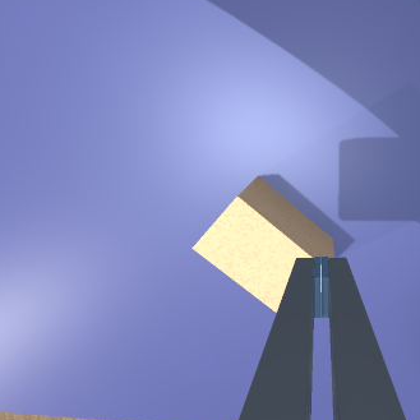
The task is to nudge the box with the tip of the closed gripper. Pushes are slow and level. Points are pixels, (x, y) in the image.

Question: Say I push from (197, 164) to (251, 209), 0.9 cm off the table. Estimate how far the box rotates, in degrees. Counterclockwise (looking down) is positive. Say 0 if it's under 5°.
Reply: 0
